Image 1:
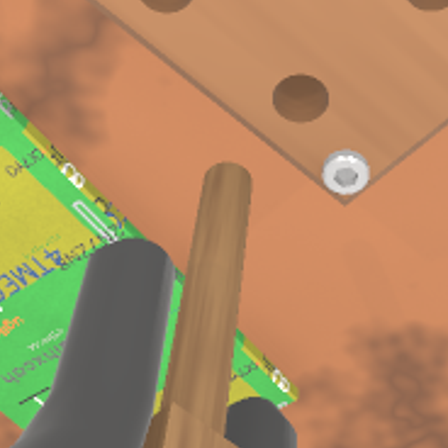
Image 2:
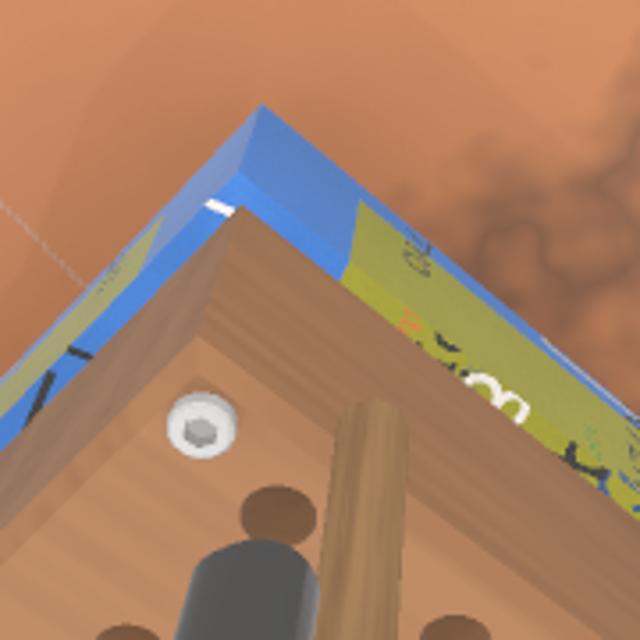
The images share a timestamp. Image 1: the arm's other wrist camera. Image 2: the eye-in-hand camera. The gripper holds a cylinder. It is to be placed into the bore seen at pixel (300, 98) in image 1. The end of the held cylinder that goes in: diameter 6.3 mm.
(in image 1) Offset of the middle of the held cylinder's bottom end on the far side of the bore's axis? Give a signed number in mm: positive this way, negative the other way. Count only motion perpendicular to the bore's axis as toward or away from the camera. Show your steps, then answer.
Image 1: tip at [228, 182], bore at [300, 98]
Image 2: tip at [372, 429], bore at [278, 517]
Let g be the gap along the axis, d the offset away from image 1's camera, and s the offset to the right in image 1
s ≈ -8.3 mm
In image 1 it looks 11.1 mm out along the axis: 0.53 g + 0.84 d + 0.05 s = 11.1
In image 2 it looks -8.7 mm out along the axis: 0.62 g - 0.78 d + 0.1 s = -8.7
Solving: g = 2.5 mm, d = 12.1 mm
Answer: +12.1

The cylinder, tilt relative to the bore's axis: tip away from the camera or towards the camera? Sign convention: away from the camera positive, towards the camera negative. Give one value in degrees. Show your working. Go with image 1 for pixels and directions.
If it were straight, the cylinder would be seen about 38° from end-on
It's seen about 35° from end-on
Its back end leans 38 - 35 = 3° towards the camera, so its tip points away from the camera
Answer: +3
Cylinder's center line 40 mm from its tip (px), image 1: [189, 434]
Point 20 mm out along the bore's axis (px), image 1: [297, 198]
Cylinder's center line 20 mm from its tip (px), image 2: [357, 591]
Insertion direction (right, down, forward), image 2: [-0.02, -0.43, 0.90]
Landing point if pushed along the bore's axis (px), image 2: [374, 413]
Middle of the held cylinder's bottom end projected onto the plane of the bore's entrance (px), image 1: [229, 170]

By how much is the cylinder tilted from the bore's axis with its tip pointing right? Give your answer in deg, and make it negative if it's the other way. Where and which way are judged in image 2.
0
